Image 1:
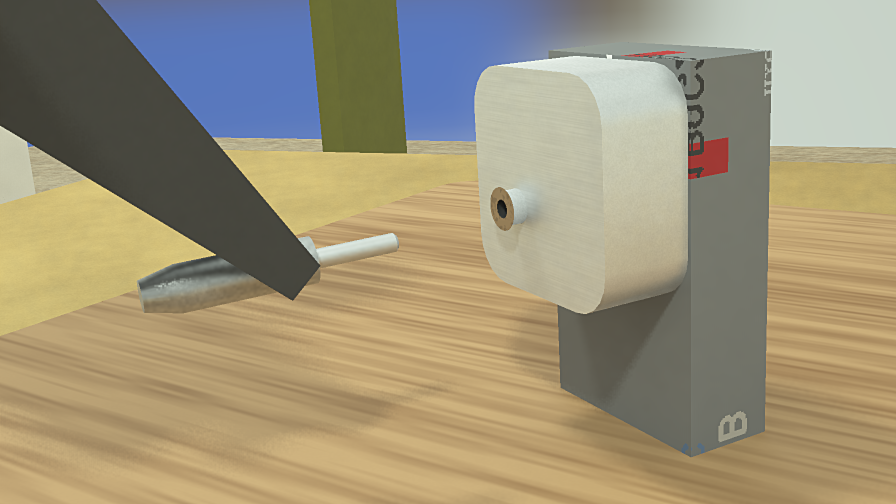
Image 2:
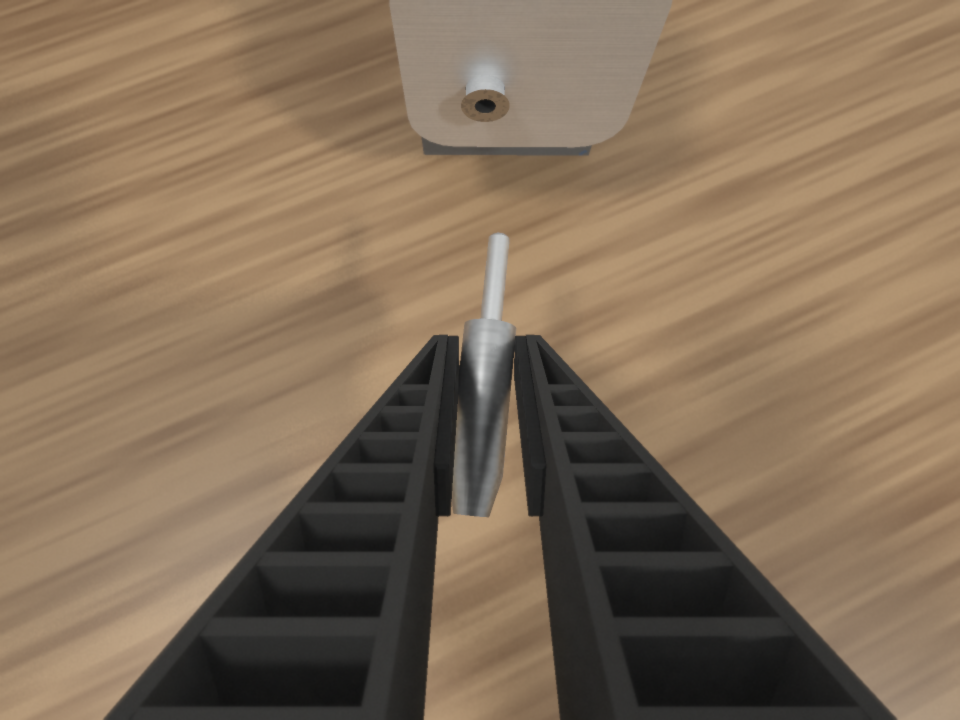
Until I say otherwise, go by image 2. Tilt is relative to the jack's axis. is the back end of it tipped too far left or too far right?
left

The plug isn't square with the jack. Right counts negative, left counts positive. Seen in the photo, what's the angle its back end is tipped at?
6°

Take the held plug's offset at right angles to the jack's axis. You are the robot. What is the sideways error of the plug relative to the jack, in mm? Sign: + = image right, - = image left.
+2.6 mm

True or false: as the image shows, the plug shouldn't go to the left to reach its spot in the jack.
False

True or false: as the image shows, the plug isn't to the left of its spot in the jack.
True

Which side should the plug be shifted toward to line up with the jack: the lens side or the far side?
the lens side

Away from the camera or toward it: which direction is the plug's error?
Away from the camera.

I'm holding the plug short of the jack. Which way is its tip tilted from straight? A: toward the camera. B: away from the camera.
A
